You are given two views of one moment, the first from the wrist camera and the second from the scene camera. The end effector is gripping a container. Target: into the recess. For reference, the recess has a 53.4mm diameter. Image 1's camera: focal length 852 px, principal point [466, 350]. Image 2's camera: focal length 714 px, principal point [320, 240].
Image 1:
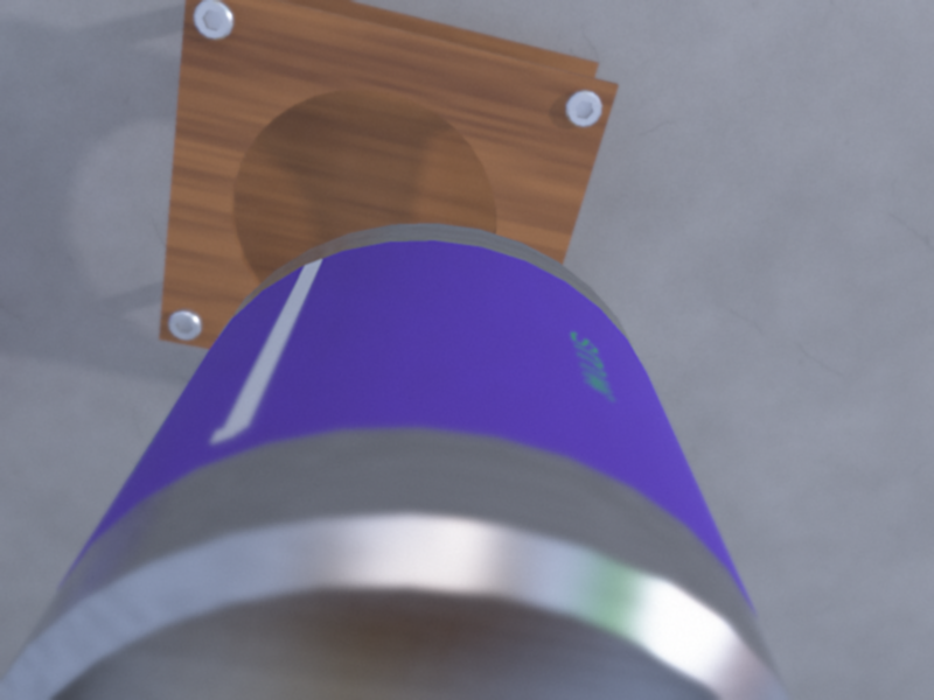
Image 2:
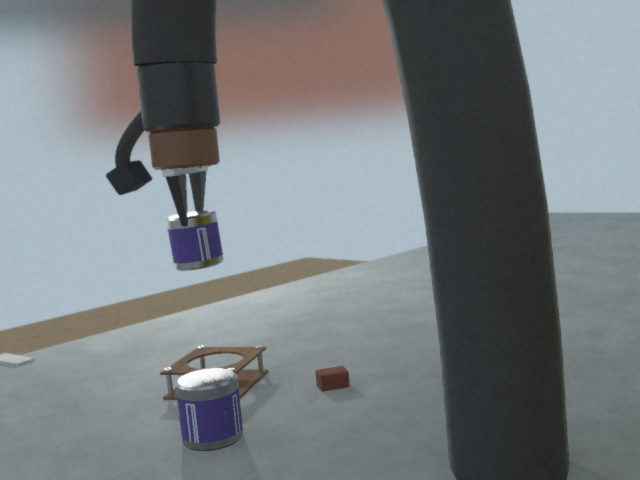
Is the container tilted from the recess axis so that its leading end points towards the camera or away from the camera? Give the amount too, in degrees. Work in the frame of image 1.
3° away
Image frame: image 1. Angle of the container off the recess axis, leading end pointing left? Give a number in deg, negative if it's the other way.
-2
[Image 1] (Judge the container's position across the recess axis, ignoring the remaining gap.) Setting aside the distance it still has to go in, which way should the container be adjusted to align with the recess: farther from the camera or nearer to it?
Farther
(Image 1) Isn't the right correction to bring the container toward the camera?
No
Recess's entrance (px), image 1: [364, 224]
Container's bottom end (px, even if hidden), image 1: [427, 431]
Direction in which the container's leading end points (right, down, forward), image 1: [-0.01, -0.42, 0.91]
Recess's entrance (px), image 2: [215, 359]
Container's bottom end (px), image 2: [199, 265]
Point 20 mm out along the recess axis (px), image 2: [213, 339]
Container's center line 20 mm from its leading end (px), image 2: [196, 244]
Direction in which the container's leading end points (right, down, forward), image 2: [0.14, 0.98, 0.14]
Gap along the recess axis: 88.7 mm
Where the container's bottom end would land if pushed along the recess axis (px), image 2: [209, 355]
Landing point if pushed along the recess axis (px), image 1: [434, 182]
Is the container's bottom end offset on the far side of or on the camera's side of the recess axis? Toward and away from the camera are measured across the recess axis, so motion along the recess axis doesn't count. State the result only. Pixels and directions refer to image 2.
Far side
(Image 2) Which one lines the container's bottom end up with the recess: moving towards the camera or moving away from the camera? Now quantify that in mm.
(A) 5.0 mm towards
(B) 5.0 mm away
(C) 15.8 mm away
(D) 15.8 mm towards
D
